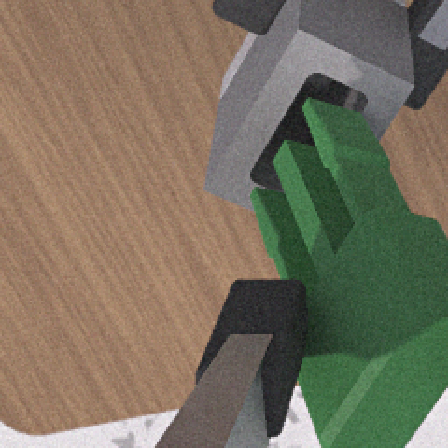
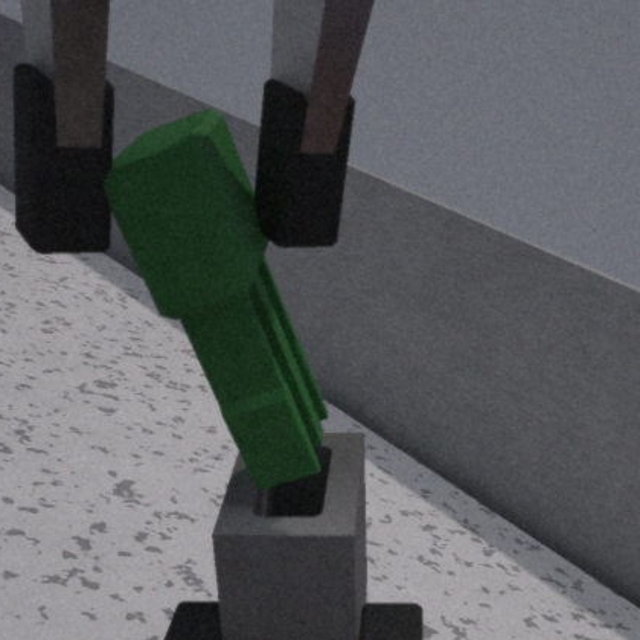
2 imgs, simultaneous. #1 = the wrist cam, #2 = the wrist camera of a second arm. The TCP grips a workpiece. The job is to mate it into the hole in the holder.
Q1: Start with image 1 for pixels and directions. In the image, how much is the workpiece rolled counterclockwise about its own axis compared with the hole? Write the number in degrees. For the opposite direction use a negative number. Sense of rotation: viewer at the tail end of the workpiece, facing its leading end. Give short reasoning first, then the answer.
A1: Across its leading end, its midline runs from [276, 203] to [335, 105]
Matched to the hole, that would run from [276, 203] to [335, 105]
So it's rolled about 0°
=> 0
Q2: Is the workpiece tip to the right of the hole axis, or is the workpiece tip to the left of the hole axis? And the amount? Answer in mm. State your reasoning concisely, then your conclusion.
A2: Leading end at [305, 155], hole at [308, 138]
Gap along the axis ≈ 4.2 mm
Pushed straight in, it lands at [306, 138]
Its miss has a component of 1.8 px left
Scale that way ≈ 7.99 px/mm
Offset = 1.8 / 7.99 = 0.2 mm
=> 0.2 mm left
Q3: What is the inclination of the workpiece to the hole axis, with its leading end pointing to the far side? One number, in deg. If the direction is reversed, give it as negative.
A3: -7
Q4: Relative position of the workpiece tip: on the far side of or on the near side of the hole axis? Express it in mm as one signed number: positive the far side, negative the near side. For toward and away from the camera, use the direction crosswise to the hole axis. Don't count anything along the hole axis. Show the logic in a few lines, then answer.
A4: Image 1: leading end at [305, 155], hole at [308, 138]
Image 2: leading end at [294, 449], hole at [294, 479]
Let g be the gap along the axis, d the offset away from image 1's camera, and s the offset to the right in image 1
s ≈ -0.2 mm
In image 1 it looks 2.1 mm out along the axis: 0.5 g + 0.87 d = 2.1
In image 2 it looks 3.7 mm out along the axis: 0.87 g + 0.46 d - 0.15 s = 3.7
Solving: g = 4.2 mm, d = 0.0 mm
=> 0.0
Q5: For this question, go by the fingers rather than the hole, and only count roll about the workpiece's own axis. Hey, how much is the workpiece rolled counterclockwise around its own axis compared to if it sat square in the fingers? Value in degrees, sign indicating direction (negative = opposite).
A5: -34
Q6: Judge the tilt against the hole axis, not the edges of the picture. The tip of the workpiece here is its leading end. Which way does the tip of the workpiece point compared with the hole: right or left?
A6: Left
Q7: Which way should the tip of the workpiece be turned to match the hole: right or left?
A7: Right
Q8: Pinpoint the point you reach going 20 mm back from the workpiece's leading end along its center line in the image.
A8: [352, 261]
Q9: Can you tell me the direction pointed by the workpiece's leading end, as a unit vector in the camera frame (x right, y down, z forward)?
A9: [-0.38, -0.57, 0.73]
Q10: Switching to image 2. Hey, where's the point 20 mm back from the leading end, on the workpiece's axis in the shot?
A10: [232, 304]
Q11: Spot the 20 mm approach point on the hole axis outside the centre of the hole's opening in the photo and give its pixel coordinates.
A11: [286, 329]
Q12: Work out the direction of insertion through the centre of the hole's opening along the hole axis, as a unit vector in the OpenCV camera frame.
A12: [0.00, 0.88, 0.47]
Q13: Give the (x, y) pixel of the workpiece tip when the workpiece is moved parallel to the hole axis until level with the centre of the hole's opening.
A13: [296, 479]
